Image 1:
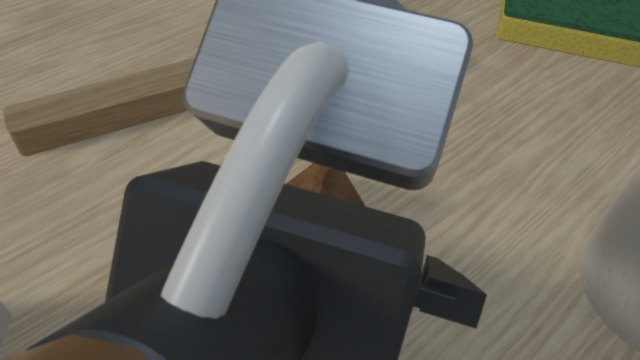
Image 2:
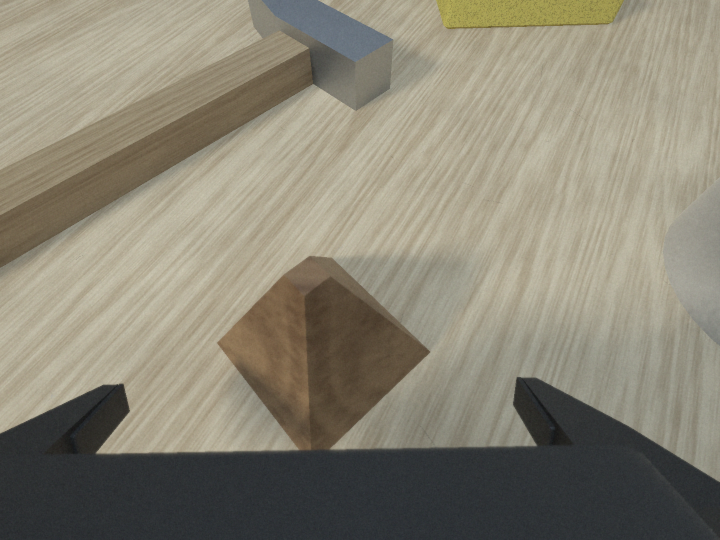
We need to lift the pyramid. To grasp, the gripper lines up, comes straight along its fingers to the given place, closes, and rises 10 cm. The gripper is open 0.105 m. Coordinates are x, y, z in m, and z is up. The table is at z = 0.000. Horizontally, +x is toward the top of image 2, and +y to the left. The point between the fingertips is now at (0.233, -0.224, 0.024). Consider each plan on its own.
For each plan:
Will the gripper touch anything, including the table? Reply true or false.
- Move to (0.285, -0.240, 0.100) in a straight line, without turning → false
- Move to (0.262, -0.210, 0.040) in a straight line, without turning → false
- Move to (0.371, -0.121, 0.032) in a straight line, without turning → true
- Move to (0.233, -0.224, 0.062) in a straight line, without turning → false
